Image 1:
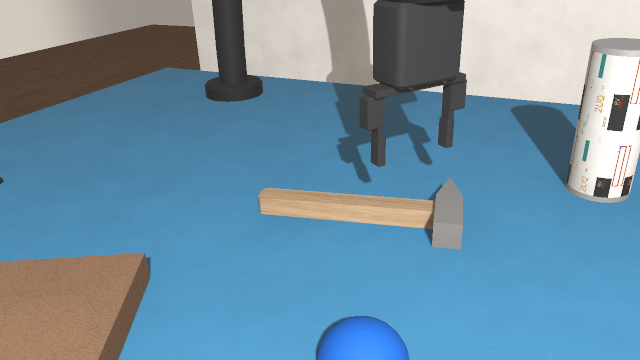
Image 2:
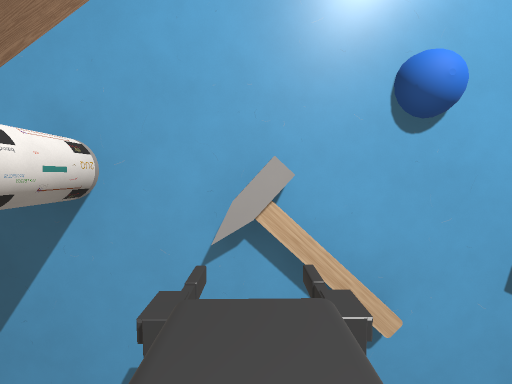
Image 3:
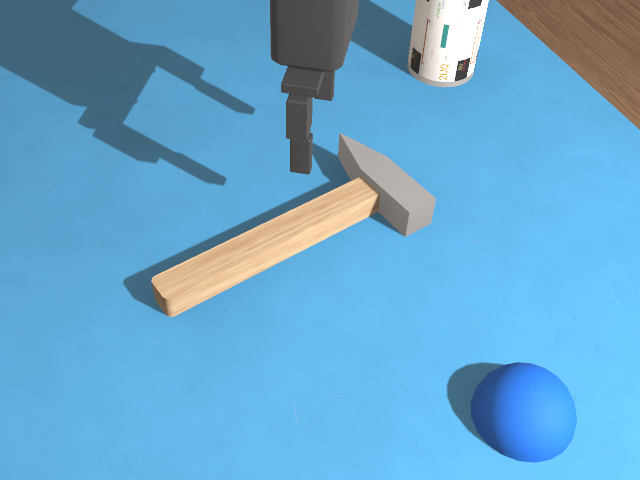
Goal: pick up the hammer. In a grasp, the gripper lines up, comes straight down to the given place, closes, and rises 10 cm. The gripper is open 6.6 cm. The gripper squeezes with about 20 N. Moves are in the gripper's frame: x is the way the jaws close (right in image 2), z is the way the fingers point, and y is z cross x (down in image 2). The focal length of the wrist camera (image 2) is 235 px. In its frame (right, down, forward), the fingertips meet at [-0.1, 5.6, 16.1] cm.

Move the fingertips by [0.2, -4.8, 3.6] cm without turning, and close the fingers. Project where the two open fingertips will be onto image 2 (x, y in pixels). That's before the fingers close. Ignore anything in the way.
[216, 199] and [296, 198]

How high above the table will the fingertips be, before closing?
1.2 cm

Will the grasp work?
Yes

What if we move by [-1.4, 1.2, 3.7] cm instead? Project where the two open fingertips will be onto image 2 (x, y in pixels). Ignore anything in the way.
[199, 269] and [277, 268]

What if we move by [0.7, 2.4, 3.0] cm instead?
[223, 286] and [303, 286]

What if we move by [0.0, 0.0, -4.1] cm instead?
[190, 307] and [319, 306]
